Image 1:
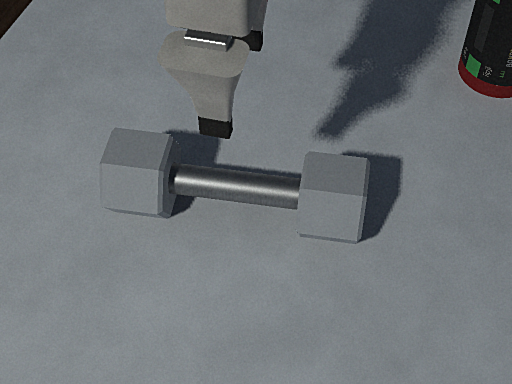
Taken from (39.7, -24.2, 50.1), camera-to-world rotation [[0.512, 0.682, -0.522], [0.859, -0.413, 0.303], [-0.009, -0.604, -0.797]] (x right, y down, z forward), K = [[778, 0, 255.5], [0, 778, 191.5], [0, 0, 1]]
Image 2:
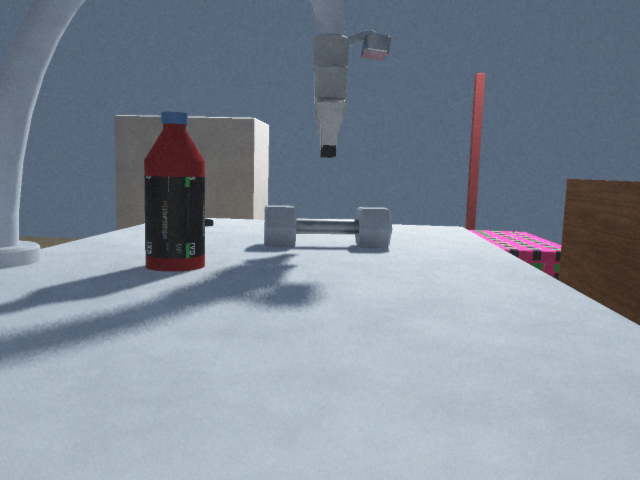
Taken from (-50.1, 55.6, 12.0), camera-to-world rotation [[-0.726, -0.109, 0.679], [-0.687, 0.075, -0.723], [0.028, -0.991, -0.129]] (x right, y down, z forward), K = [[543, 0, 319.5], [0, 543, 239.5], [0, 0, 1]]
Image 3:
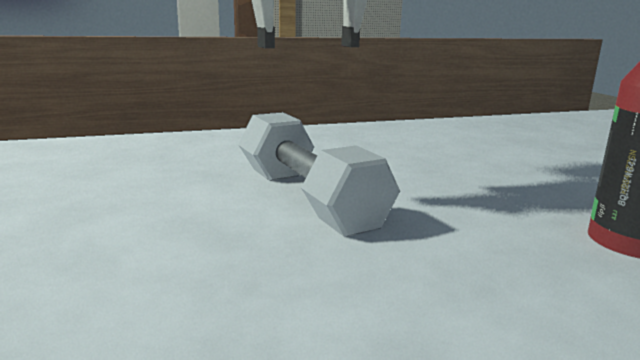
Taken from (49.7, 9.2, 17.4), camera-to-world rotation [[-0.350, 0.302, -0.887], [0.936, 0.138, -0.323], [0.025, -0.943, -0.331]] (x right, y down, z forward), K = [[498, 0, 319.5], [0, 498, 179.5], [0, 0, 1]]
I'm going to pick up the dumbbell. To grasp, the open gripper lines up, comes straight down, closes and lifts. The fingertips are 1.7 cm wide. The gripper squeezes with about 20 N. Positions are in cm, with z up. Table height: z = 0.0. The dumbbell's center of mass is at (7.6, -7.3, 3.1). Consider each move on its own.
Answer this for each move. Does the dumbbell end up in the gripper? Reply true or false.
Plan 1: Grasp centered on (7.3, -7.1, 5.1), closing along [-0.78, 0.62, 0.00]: false
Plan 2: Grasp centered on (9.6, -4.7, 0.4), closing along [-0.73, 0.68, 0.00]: true
